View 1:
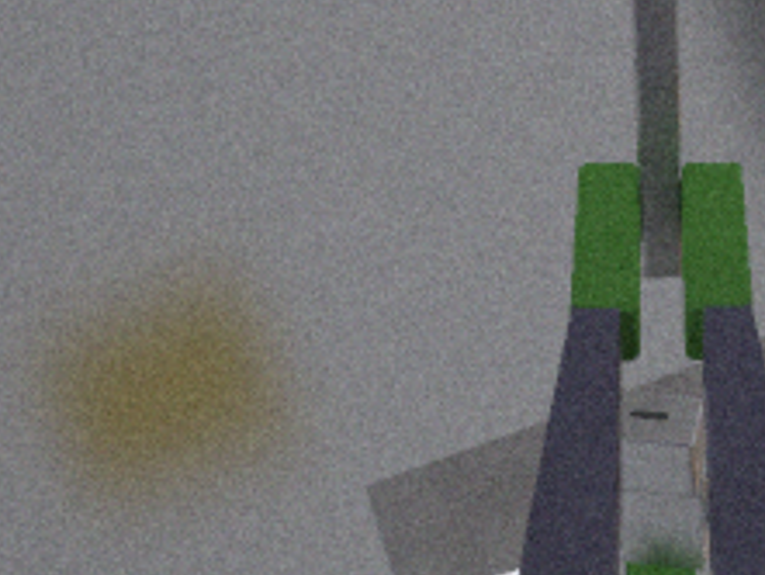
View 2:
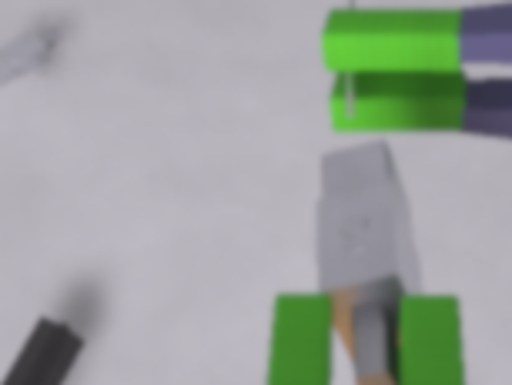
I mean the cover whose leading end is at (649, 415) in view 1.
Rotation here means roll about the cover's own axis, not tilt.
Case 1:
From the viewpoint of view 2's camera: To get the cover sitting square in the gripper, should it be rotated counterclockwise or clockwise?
clockwise
